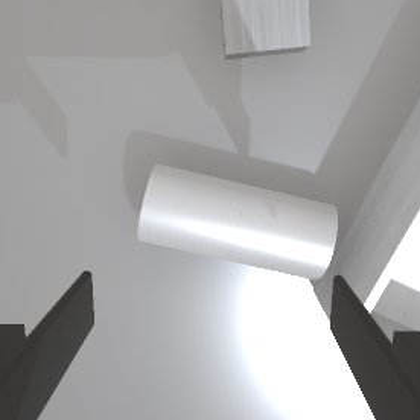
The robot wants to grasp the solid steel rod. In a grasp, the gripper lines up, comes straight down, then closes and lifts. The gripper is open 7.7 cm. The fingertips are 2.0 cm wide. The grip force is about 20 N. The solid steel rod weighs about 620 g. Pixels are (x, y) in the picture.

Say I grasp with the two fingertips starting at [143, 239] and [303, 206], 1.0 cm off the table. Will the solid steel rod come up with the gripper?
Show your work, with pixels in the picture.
Way in: a finger hits the solid steel rod at [321, 238].
Answer: No.
